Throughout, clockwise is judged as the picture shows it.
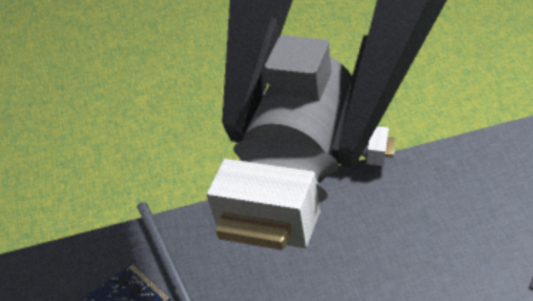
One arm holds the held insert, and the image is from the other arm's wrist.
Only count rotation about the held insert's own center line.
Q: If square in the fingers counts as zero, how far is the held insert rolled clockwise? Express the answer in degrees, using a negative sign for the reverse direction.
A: -5
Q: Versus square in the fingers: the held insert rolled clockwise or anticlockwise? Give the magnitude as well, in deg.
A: 5° anticlockwise
